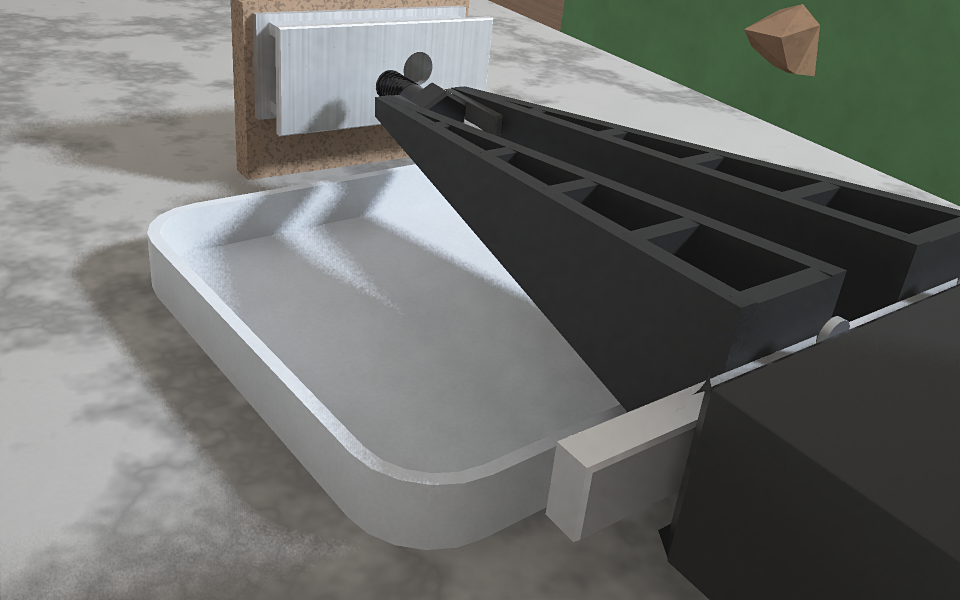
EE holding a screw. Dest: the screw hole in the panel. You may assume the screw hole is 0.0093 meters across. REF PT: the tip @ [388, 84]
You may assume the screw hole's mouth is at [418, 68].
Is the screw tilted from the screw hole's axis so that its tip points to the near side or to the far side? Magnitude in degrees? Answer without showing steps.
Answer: Near side, 0.9 deg
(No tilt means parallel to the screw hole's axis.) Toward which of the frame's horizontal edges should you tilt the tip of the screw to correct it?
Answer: Toward the bottom edge
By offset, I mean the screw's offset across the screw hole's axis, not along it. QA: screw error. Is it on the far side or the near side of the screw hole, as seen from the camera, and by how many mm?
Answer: Near side, 13.4 mm
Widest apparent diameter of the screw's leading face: 30 px
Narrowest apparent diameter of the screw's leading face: 25 px
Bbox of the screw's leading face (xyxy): [375, 69, 401, 98]
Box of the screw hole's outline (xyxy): [403, 51, 432, 85]
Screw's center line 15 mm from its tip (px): [418, 104]
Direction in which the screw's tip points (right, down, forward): [-0.56, -0.49, 0.67]
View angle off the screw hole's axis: 35.3 deg
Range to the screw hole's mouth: 25.0 cm
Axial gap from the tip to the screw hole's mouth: 10.4 mm
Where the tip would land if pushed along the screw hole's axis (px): [368, 73]
